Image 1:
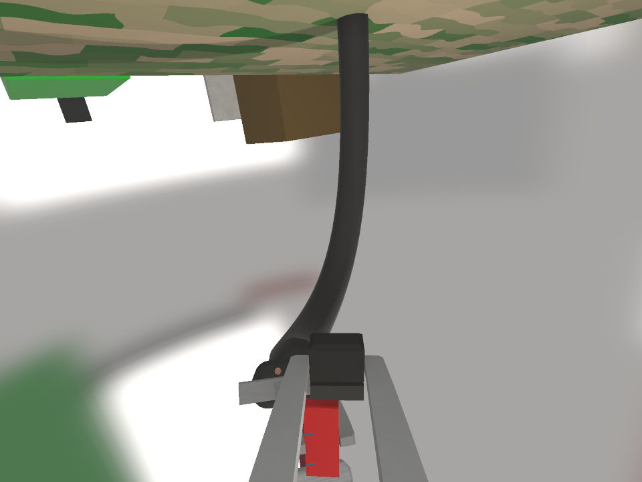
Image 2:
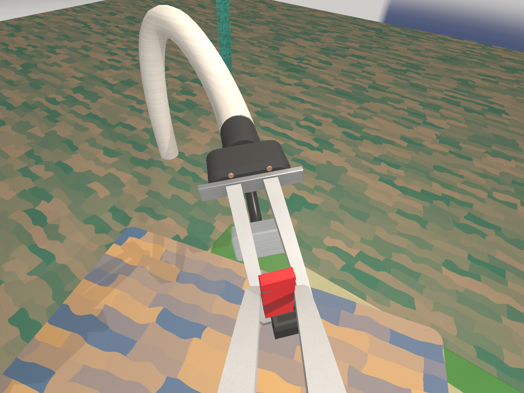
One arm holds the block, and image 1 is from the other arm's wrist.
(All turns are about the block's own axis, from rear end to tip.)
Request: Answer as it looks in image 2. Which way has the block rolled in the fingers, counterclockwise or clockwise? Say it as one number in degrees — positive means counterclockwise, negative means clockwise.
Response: 14

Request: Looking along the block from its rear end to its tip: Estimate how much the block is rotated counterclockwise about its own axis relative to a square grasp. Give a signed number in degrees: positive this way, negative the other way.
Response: 14

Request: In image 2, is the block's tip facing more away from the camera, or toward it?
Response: away

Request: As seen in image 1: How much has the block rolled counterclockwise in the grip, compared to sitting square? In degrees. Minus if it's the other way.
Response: -14
